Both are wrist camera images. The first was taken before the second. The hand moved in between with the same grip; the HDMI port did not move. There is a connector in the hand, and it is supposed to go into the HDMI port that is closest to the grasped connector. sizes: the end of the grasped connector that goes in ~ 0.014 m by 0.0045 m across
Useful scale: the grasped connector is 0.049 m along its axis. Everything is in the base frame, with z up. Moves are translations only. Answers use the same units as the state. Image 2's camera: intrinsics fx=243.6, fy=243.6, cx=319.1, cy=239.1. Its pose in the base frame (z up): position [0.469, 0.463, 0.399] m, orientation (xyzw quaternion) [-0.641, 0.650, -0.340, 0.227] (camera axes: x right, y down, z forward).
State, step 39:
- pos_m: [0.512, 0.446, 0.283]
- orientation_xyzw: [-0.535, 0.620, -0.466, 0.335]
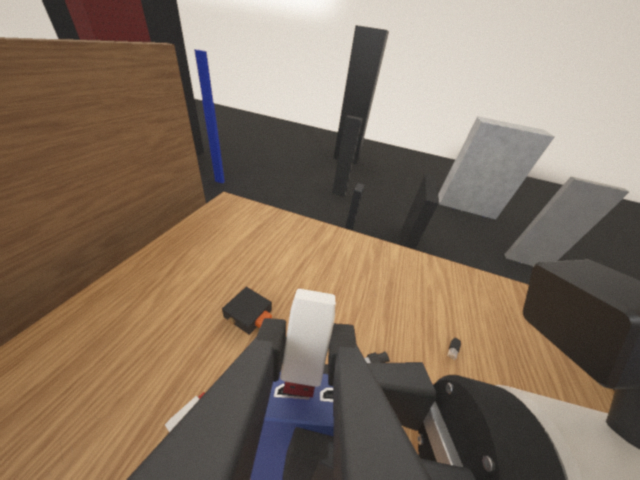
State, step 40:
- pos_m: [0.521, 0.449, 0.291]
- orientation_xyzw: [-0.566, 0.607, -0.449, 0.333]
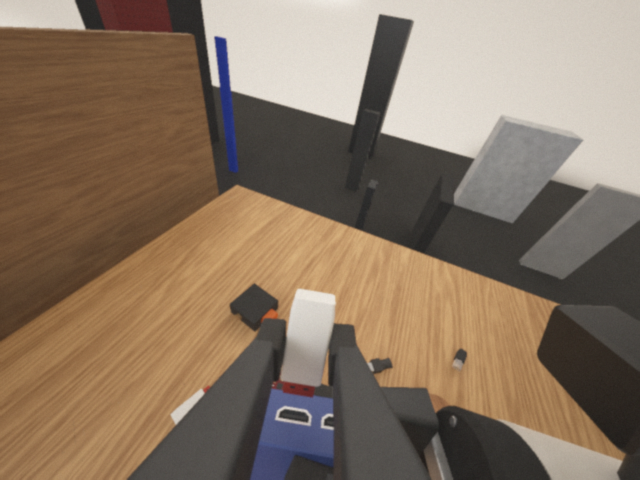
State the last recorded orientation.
[-0.566, 0.607, -0.449, 0.333]
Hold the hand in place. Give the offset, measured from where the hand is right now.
[0.000, 0.000, 0.000]
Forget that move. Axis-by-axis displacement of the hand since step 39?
[0.009, 0.003, 0.008]
